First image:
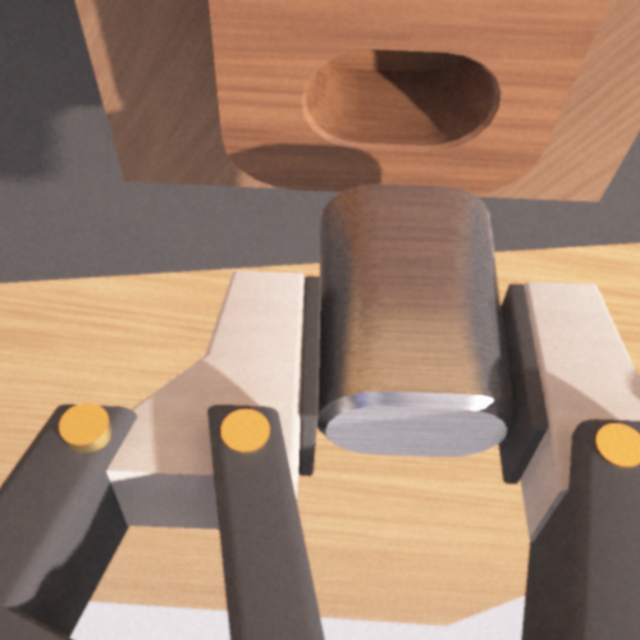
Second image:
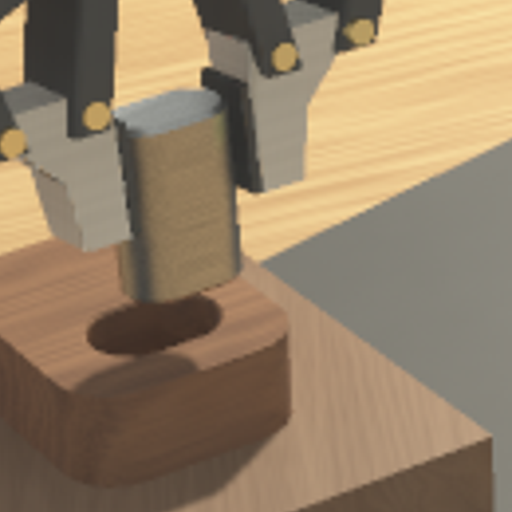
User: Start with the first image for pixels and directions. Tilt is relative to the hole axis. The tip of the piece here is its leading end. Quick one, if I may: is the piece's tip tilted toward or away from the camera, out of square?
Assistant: Away
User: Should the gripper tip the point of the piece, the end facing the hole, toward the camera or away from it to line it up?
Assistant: Toward the camera
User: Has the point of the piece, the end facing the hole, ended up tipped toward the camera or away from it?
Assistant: Away from it
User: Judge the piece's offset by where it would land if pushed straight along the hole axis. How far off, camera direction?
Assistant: 8.3 mm too far from the camera.
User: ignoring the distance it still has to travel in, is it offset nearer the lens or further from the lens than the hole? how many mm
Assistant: further from the lens, 8.3 mm
